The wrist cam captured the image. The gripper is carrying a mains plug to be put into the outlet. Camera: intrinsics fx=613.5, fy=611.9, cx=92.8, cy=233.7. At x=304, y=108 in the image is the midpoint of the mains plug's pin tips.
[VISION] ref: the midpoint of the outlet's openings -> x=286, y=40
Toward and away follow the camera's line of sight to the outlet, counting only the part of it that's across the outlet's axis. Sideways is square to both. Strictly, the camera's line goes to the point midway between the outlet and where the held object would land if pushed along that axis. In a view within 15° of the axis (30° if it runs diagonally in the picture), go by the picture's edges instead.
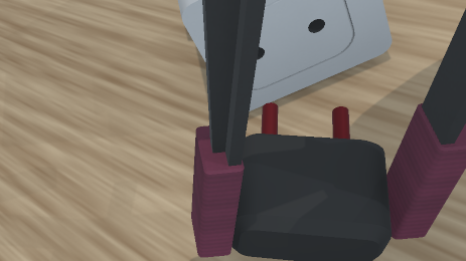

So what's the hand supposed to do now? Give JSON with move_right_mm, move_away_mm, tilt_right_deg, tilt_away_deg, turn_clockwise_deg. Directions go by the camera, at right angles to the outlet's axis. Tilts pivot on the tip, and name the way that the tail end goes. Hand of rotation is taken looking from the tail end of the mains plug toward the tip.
{"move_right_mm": 1.5, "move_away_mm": 1.2, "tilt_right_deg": 14, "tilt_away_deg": 1, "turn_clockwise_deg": -25}
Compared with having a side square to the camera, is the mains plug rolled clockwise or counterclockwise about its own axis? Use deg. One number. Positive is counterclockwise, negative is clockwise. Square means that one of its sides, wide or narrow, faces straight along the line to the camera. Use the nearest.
-11
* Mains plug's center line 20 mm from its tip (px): x=305, y=165
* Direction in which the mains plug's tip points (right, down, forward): [0.17, -0.86, 0.49]
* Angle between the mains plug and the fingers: 94°
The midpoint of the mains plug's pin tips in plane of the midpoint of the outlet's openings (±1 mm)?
No
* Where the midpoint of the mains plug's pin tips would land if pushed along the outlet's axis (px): x=280, y=39
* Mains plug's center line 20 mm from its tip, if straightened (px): x=323, y=161
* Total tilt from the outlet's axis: 14°
